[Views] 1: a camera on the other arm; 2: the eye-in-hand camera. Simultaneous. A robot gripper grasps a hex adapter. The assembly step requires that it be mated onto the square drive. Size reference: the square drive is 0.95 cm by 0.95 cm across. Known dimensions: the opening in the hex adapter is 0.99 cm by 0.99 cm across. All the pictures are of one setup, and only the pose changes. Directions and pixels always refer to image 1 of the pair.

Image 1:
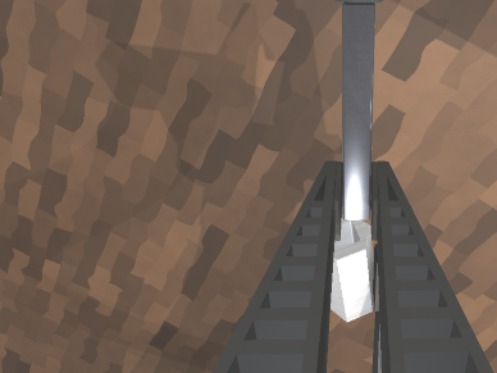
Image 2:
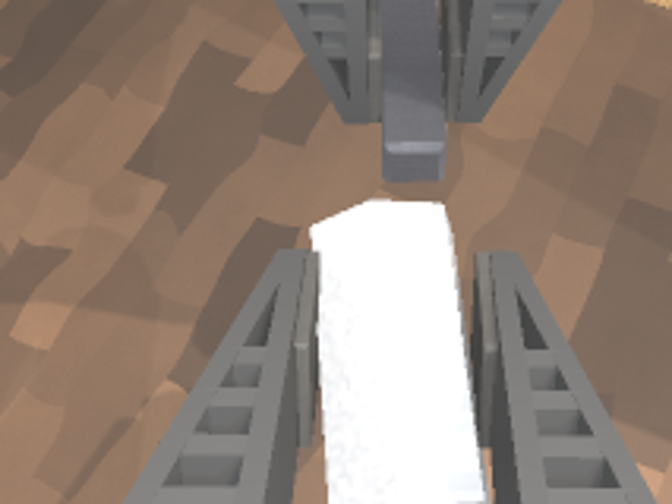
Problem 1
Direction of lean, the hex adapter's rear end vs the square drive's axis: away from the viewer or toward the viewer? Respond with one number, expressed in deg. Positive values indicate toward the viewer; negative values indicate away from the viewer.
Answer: -10

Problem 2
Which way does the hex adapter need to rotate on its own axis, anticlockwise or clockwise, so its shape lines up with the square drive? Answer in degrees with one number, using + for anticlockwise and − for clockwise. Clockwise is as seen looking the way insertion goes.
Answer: 20

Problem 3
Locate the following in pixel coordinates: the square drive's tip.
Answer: [356, 213]

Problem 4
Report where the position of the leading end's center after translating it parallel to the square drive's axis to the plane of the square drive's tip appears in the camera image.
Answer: [343, 212]

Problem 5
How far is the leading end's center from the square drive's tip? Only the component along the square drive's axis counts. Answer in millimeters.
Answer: 9.8 mm

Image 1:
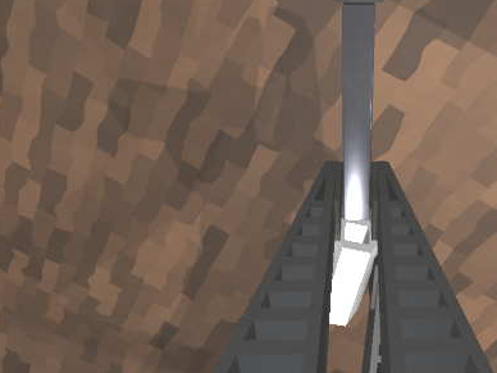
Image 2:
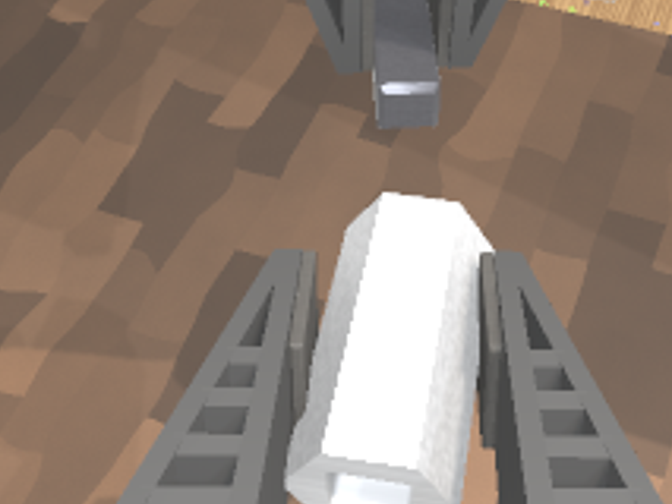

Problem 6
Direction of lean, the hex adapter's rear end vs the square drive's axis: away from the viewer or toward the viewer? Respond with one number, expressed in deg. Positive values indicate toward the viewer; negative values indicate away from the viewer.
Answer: 1

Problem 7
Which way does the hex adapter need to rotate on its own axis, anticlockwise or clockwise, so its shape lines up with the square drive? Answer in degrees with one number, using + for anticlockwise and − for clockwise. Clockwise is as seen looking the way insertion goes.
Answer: 0

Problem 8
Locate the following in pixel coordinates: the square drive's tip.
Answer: [356, 213]

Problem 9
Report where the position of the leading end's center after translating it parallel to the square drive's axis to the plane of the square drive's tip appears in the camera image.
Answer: [357, 197]

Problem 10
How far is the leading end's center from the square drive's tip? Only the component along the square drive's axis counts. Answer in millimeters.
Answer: 16.4 mm

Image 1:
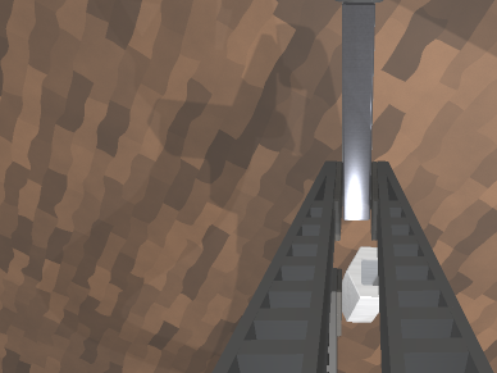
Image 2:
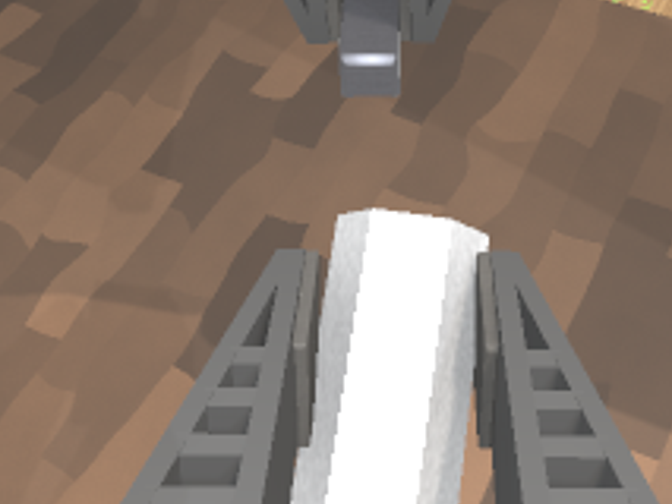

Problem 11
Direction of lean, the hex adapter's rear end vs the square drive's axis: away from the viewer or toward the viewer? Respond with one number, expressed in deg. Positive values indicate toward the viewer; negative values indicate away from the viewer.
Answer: -27

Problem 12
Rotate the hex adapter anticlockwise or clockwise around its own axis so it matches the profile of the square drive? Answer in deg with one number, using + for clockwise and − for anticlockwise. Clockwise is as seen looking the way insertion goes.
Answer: -2

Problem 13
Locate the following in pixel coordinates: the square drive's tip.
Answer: [356, 213]

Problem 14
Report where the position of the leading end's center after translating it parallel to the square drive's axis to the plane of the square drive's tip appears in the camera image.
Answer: [376, 212]

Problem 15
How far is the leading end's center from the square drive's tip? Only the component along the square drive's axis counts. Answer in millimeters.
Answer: 27.3 mm
